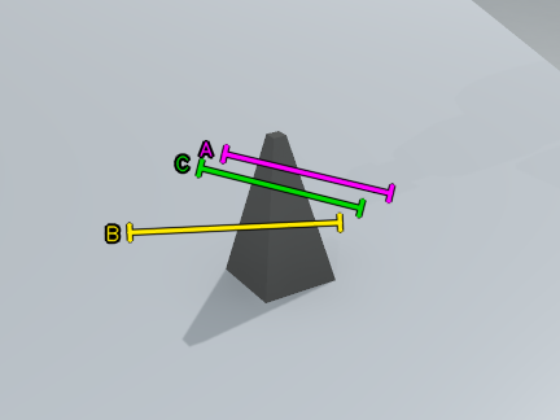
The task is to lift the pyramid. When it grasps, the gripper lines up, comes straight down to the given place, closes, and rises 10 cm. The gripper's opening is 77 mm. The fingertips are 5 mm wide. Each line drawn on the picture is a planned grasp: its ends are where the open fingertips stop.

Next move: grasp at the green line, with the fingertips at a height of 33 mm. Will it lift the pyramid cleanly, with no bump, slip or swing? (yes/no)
no
